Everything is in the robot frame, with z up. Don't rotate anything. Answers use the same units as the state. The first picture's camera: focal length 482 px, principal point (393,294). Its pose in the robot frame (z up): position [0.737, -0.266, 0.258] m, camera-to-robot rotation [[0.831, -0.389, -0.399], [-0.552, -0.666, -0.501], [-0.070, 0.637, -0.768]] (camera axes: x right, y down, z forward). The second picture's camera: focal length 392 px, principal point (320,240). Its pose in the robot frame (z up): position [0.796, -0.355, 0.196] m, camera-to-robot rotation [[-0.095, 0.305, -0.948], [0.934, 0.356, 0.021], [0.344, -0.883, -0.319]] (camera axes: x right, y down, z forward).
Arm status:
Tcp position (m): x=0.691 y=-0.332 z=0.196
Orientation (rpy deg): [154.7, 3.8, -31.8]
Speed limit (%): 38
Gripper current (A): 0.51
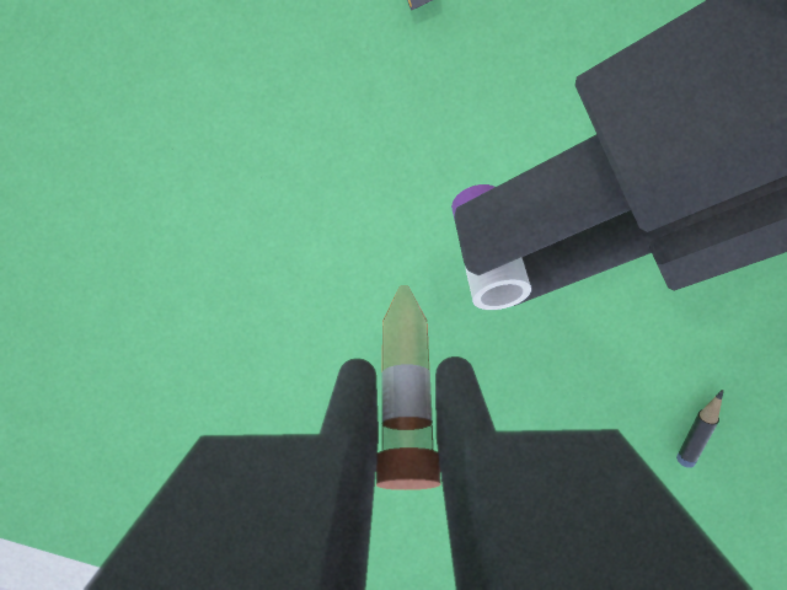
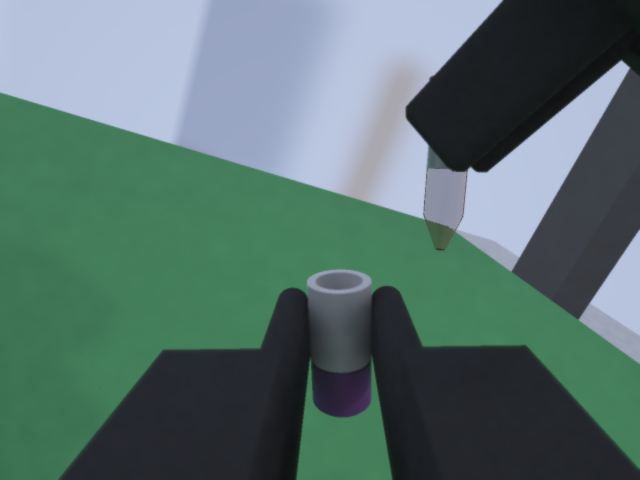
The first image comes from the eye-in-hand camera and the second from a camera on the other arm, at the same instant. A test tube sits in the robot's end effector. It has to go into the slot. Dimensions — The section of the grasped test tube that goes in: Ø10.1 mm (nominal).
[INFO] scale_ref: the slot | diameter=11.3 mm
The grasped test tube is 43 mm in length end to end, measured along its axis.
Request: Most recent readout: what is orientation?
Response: [154.7, 3.8, -31.8]
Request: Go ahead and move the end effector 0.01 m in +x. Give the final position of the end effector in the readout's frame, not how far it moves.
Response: x=0.701 y=-0.332 z=0.196
